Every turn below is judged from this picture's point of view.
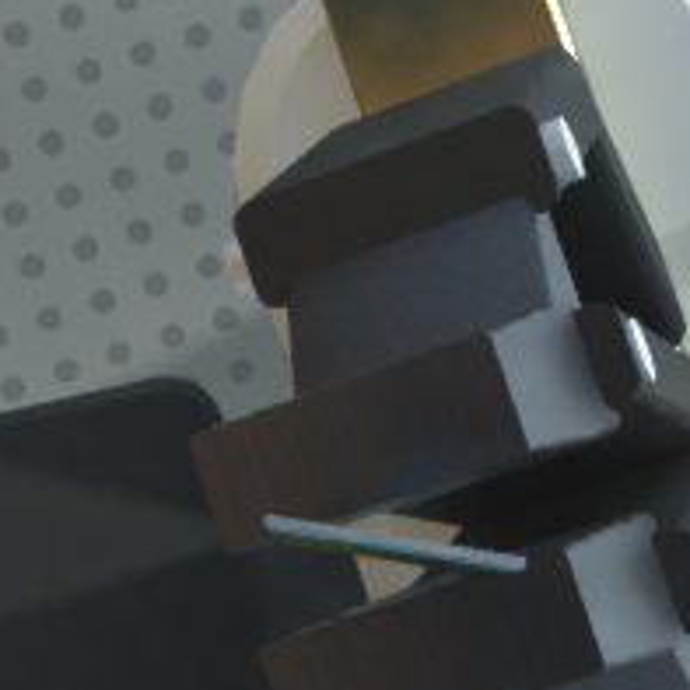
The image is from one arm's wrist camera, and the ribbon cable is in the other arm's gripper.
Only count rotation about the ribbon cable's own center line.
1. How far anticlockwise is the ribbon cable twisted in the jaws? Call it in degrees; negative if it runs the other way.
-28.1
